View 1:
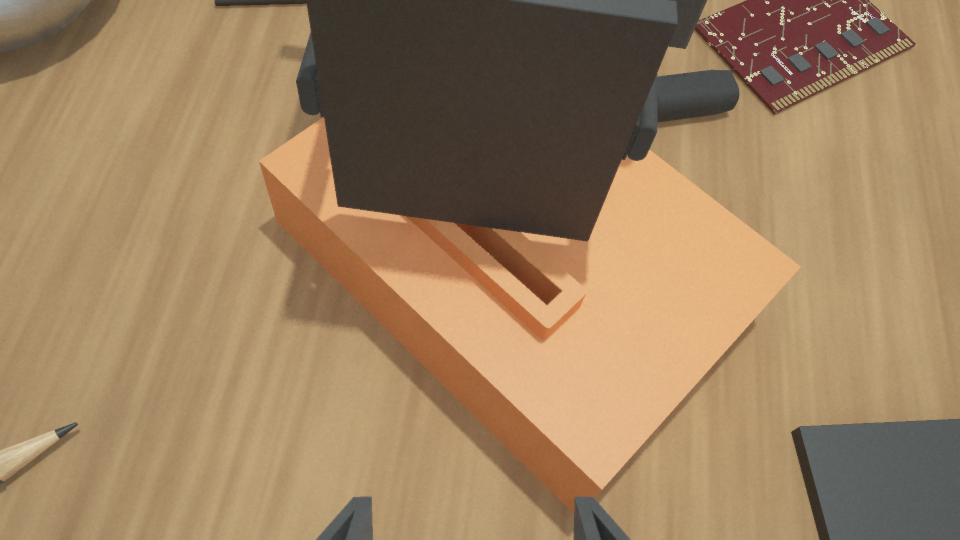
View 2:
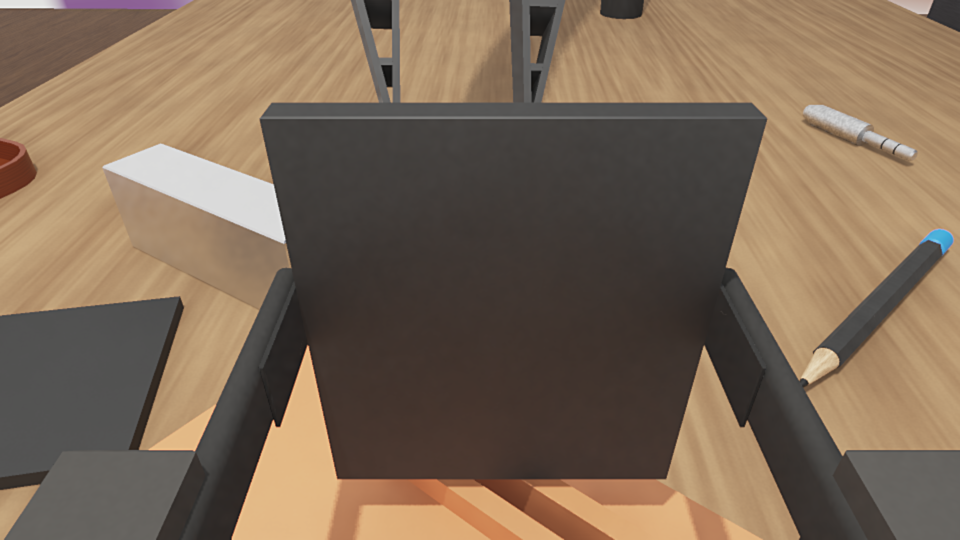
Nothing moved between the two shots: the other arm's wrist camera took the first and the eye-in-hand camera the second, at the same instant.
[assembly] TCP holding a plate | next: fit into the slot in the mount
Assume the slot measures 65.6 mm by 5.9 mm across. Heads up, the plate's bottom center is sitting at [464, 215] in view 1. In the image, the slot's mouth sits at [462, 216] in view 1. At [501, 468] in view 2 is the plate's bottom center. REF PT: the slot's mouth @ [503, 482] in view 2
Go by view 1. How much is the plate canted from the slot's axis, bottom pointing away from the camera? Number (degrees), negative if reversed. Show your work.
If it were straight, the plate would be seen about 32° from end-on
It's seen about 32° from end-on
Its top leans 32 - 32 = 0°
So: 0
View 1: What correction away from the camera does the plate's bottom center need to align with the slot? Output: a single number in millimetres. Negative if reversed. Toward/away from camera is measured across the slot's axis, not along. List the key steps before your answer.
View 1: bottom at [464, 215], slot at [462, 216]
View 2: bottom at [501, 468], slot at [503, 482]
Let g be the gap along the axis, d the offset away from view 1's camera, and s the offset to the right in view 1
s ≈ 0.4 mm
In view 1 it looks 0.3 mm out along the axis: 0.53 g + 0.85 d = 0.3
In view 2 it looks 2.8 mm out along the axis: 0.58 g - 0.81 d - 0.07 s = 2.8
Solving: g = 2.9 mm, d = -1.4 mm
So: 1.4
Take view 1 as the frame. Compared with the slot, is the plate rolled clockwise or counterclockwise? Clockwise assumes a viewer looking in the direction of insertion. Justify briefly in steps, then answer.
Across its bottom, its midline runs from [339, 198] to [588, 232]
Matched to the slot, that would run from [379, 140] to [557, 297]
So it's rolled about 38° counterclockwise
So: Counterclockwise
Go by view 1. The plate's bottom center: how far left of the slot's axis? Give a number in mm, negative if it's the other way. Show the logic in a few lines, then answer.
Bottom at [464, 215], slot at [462, 216]
Gap along the axis ≈ 2.8 mm
Pushed straight in, it lands at [463, 221]
Its miss has a component of 1.5 px right
Scale that way ≈ 3.8 px/mm
Offset = 1.5 / 3.8 = 0.4 mm
So: -0.4
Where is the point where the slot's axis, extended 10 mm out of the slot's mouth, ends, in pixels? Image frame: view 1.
[465, 195]
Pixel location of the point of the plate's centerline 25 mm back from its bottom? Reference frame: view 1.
[471, 158]
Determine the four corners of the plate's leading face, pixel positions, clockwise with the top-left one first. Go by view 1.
[341, 189], [588, 224], [587, 242], [337, 207]
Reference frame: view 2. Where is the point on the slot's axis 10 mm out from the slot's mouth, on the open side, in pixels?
[504, 450]
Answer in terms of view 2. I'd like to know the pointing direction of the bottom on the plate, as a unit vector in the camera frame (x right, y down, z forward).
[0.00, 0.81, 0.58]
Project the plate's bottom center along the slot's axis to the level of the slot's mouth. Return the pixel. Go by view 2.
[500, 476]
